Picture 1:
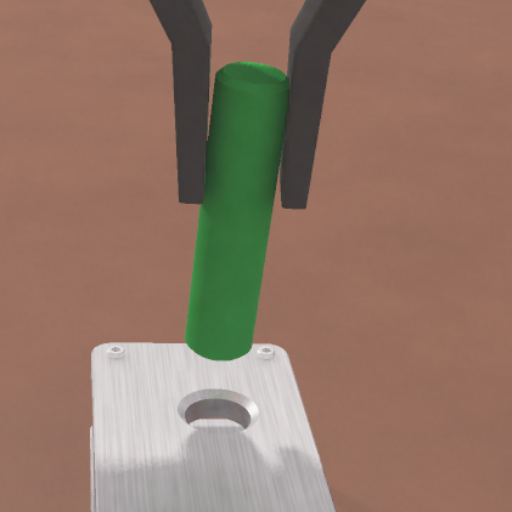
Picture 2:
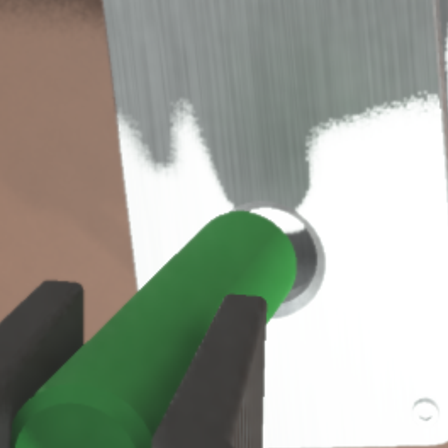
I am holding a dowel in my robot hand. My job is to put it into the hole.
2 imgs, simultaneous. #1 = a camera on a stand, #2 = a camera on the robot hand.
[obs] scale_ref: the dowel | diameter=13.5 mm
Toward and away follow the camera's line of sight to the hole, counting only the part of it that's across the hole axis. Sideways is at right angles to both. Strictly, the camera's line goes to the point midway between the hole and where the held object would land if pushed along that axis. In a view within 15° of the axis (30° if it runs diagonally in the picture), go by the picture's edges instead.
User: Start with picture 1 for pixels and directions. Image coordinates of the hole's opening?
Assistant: [218, 410]

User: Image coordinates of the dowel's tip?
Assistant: [217, 346]

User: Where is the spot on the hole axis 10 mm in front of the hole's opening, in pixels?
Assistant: [221, 370]

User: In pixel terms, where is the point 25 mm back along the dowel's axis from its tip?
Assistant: [232, 234]

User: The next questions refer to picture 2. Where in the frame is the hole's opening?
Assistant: [265, 261]

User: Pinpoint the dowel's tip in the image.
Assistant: [245, 260]

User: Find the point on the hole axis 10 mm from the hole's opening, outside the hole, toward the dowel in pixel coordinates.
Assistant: [250, 286]

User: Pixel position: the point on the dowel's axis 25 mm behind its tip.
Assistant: [186, 331]

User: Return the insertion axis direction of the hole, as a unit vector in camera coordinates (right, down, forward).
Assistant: [0.09, -0.21, 0.97]

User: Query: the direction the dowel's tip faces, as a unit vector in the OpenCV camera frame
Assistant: [0.13, -0.18, 0.97]

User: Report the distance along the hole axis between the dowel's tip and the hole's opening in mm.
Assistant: 20 mm

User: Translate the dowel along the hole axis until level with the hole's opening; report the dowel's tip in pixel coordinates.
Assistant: [276, 210]

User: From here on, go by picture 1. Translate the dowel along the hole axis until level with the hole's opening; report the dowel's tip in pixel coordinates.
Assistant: [210, 429]

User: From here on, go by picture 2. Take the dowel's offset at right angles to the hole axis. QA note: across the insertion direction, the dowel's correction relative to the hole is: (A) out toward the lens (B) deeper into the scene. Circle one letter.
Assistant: B

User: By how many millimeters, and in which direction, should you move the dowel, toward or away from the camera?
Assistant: 7 mm away from the camera

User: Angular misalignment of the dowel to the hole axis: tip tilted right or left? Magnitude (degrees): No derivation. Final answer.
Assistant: 3.0 deg right

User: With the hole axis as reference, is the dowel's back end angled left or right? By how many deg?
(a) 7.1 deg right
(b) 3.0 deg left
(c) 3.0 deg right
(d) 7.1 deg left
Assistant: b

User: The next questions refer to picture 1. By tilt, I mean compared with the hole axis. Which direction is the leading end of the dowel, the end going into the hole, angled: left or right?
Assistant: left

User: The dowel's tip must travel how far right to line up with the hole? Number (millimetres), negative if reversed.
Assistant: 1

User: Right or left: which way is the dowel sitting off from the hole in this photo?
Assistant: left
